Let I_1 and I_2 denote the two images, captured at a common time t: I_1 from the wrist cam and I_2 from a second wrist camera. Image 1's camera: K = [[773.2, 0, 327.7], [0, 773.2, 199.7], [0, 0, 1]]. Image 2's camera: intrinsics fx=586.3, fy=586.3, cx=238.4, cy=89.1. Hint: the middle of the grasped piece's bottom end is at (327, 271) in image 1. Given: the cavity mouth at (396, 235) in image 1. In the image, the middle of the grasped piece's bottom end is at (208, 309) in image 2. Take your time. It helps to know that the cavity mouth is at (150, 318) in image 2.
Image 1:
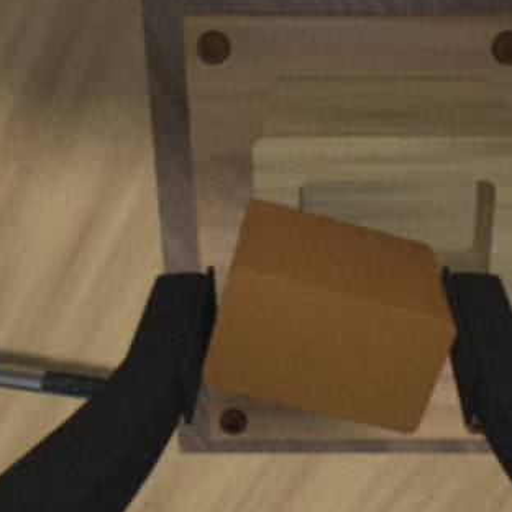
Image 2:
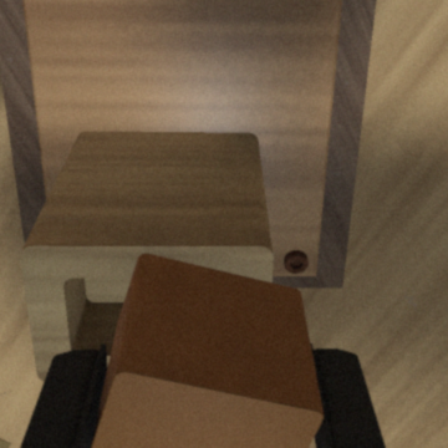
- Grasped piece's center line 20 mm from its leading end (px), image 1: (327, 346)
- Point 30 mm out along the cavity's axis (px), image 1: (419, 348)
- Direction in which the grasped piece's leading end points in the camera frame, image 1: [0.00, -0.36, 0.93]
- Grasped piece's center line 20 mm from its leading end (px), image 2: (206, 422)
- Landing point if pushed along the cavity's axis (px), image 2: (209, 297)
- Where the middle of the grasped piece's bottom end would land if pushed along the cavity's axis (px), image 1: (327, 263)

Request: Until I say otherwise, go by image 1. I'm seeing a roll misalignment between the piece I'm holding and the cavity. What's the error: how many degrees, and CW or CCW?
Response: 16° CW

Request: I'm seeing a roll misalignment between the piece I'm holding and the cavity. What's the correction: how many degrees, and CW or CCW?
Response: 16° CCW

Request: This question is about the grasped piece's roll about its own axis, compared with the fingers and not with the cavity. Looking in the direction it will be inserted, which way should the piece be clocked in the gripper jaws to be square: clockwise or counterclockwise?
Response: Counterclockwise

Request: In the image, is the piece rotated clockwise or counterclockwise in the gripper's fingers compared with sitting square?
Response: clockwise

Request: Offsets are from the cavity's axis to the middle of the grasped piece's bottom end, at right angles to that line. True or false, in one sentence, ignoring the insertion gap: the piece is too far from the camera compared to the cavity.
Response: True, it is too far from the camera.
